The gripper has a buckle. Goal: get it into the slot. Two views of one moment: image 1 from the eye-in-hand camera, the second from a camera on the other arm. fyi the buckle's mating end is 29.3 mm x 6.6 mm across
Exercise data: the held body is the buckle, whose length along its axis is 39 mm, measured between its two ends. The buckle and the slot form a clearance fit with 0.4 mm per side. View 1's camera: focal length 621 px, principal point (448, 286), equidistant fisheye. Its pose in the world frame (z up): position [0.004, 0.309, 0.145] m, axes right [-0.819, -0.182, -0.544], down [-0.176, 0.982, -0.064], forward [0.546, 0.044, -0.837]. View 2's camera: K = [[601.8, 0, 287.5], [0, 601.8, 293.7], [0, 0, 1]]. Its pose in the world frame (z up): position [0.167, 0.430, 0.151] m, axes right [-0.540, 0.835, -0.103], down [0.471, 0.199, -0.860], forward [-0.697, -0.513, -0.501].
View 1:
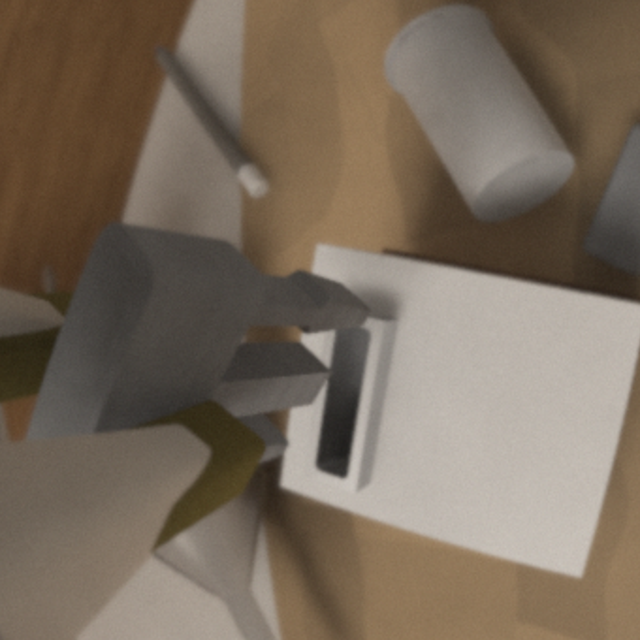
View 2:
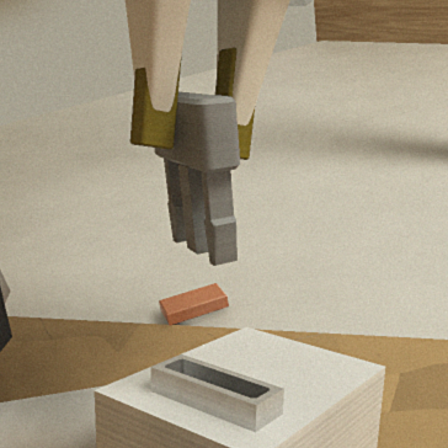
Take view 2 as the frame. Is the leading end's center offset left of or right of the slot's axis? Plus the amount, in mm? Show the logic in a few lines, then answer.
Leading end at (203, 250), slot at (215, 377)
Gap along the axis ≈ 30.2 mm
Pushed straight in, it lands at (201, 356)
Its miss has a component of 14.1 px left
Scale that way ≈ 3.79 px/mm
Offset = 14.1 / 3.79 = 3.7 mm
Answer: 3.7 mm left
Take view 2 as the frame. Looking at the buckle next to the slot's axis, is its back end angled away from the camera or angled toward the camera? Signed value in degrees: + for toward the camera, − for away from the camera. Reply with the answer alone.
5
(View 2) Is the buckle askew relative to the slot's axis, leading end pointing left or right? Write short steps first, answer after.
Leading end at (203, 250)
30 mm back along its center line: (192, 132)
If it were straight, that would be at (205, 131)
The difference has a component of 12.9 px left
At about 4.12 px/mm, that's 12.9 / 4.12 = 3.1 mm
Its back end leans asin(3.1 / 30) = 6° that way, so its leading end points right
Answer: right
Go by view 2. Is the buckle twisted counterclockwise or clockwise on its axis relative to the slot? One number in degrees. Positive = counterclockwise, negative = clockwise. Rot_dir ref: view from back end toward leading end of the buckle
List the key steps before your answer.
Across its leading end, its midline runs from (191, 252) to (215, 247)
Matched to the slot, that would run from (195, 253) to (211, 246)
So it's rolled about 24° clockwise
Answer: -24
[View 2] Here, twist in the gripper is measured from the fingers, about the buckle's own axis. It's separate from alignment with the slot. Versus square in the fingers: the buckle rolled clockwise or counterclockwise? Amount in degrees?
2° clockwise
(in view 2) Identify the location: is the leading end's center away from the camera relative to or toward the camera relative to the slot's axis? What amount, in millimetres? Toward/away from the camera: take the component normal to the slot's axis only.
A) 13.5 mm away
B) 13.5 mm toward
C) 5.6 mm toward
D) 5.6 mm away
A
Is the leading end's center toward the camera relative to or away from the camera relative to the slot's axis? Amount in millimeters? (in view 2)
13.5 mm away
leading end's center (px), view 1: (308, 372)
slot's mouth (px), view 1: (341, 402)
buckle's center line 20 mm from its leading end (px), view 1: (203, 382)
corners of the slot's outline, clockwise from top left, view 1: (337, 321), (372, 329), (347, 480), (314, 469)
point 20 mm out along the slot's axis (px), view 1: (287, 421)
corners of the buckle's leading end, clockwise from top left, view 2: (172, 240), (194, 236), (238, 260), (214, 266)
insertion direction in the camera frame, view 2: [-0.05, 0.96, 0.28]
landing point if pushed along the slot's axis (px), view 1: (389, 353)
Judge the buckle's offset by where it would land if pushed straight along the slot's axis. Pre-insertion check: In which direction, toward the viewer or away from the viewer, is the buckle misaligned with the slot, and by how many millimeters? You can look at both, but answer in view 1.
Toward the viewer, 12.6 mm
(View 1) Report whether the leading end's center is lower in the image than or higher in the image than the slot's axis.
higher
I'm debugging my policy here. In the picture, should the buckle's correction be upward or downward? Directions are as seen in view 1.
Downward
